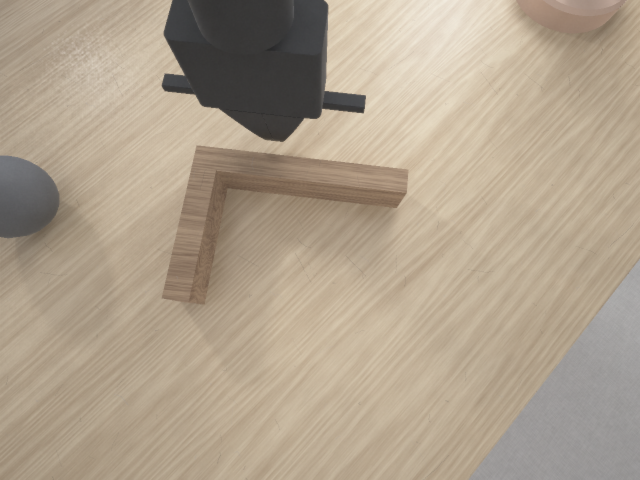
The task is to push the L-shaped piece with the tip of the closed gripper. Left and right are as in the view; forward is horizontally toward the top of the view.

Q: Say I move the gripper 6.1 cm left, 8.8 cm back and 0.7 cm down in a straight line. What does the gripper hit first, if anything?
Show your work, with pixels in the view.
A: Path of the gripper's tip: (274, 138) to (185, 256)
Height above the table: 0.8 cm to 0.1 cm
After 1.9 cm, a finger hits the L-shaped piece at (227, 149).
Answer: The L-shaped piece
